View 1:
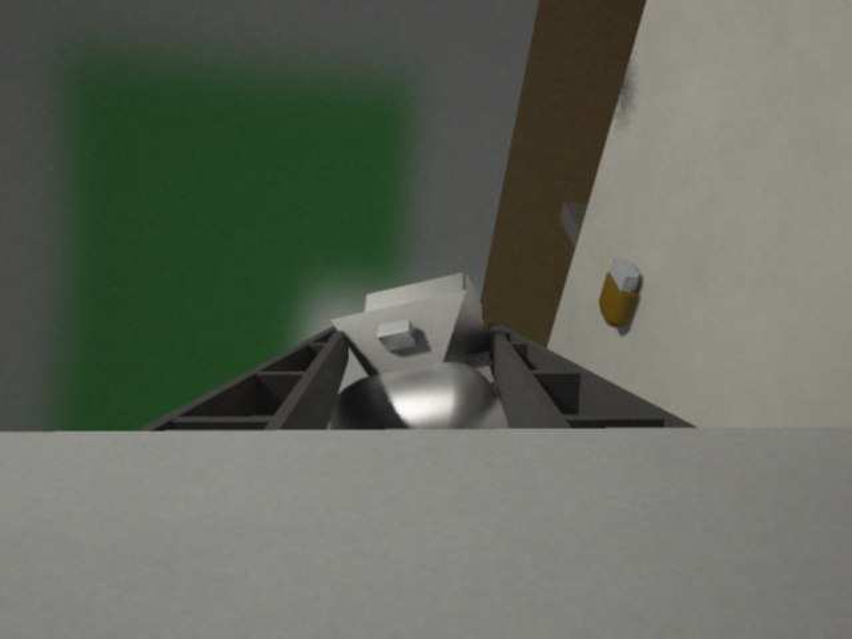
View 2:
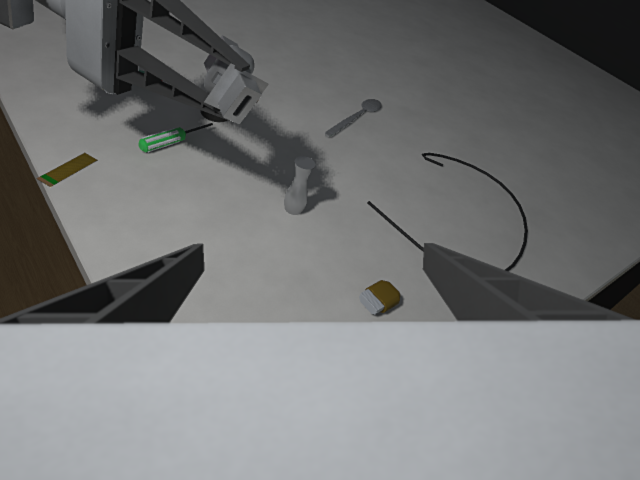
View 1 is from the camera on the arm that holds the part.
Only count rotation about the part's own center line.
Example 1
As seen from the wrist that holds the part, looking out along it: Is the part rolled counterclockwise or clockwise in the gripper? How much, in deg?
counterclockwise, 21 degrees
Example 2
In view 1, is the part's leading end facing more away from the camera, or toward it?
away
